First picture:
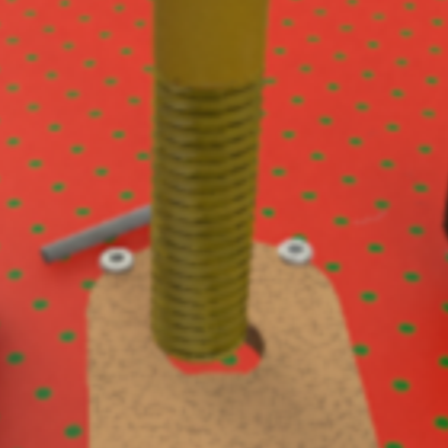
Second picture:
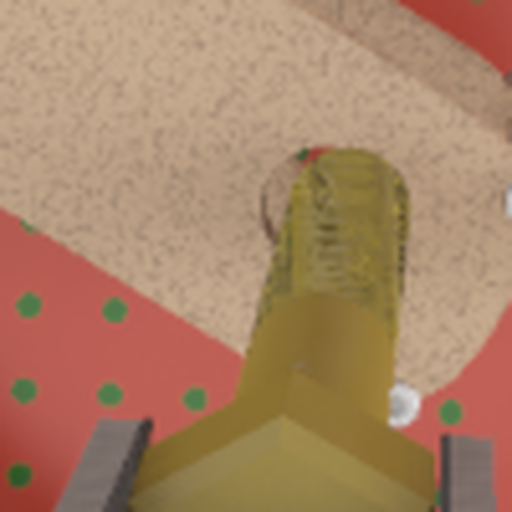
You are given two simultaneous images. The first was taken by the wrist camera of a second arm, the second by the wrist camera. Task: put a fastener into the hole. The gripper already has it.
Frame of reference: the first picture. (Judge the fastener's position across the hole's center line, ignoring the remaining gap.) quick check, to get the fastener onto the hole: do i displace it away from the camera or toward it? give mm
toward the camera, 2.4 mm
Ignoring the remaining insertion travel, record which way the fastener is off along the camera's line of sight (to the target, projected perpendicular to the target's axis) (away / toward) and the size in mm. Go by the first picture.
Away, 2.4 mm
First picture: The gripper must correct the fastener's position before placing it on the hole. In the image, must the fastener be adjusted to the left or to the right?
To the right
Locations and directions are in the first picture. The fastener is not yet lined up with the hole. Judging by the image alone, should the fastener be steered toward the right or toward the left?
Toward the right
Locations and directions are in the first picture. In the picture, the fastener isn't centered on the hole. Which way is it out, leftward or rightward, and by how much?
Leftward, 2.6 mm
